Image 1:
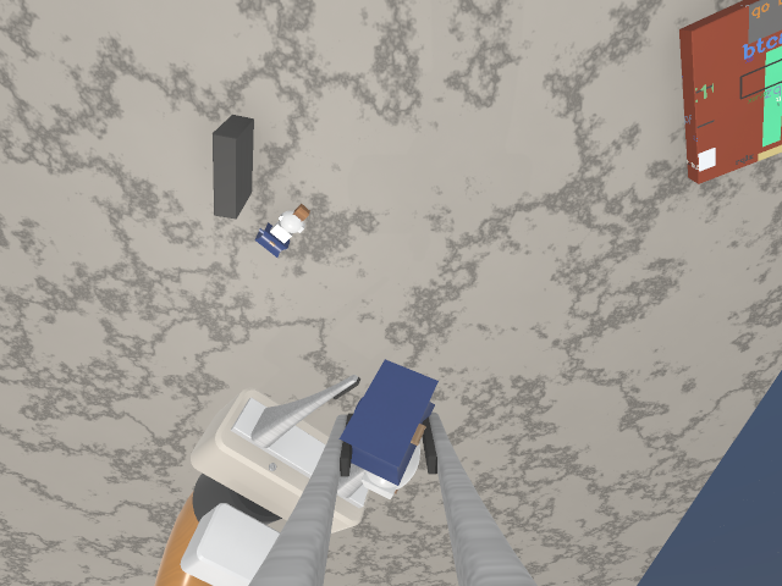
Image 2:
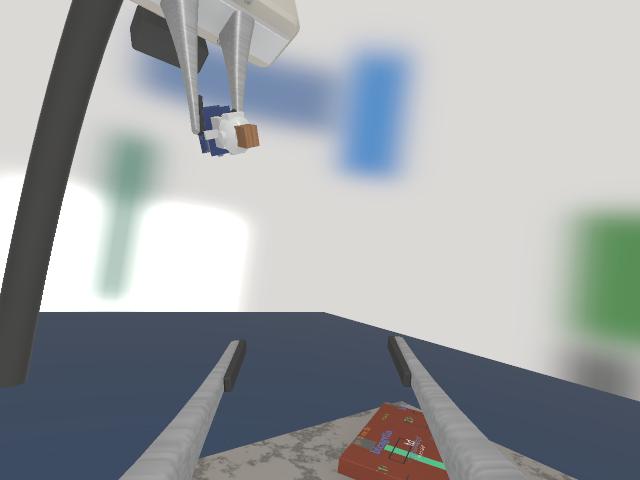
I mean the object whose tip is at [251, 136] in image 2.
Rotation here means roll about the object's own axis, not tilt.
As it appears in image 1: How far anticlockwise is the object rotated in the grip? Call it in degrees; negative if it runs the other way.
-27.0
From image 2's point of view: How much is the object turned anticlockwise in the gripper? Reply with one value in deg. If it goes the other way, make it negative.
+27.0
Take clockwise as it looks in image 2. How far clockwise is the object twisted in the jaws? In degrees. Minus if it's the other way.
-27.0
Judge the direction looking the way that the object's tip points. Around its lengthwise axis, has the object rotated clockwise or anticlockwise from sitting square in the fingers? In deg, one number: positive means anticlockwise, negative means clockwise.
-27.0
